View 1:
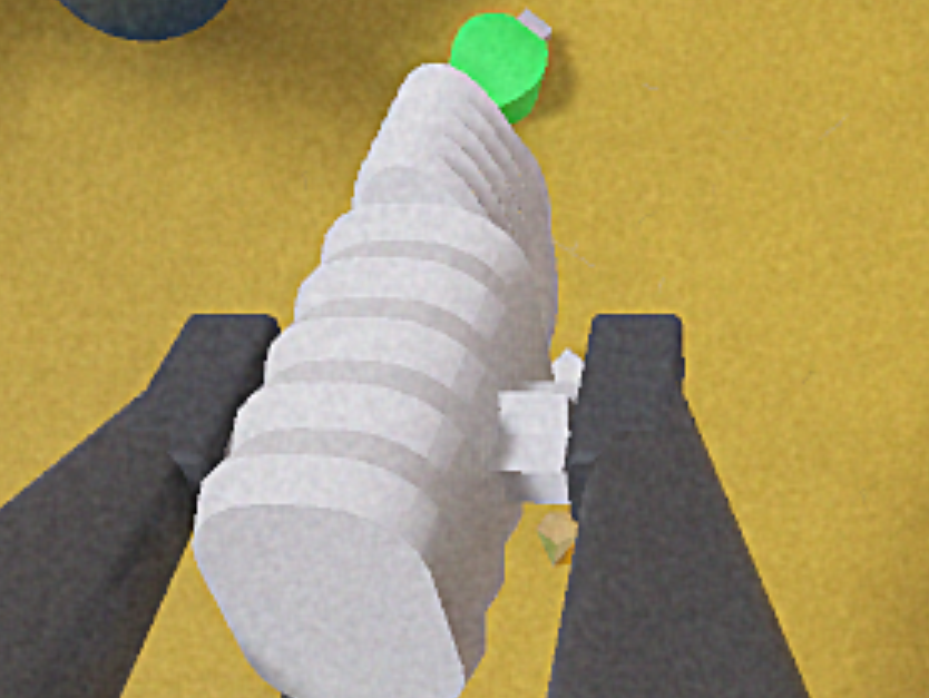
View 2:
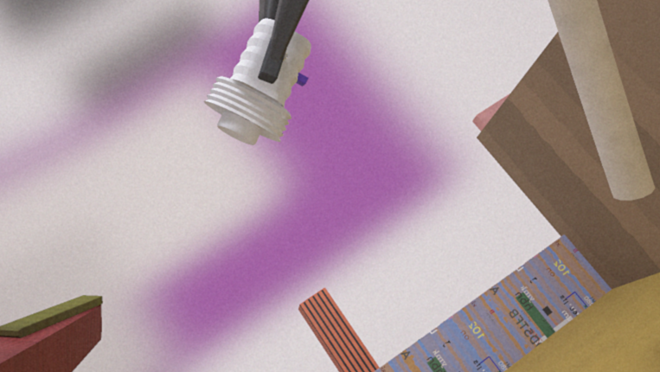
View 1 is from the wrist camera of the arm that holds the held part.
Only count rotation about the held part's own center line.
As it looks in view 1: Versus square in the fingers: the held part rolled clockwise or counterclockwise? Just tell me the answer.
Counterclockwise
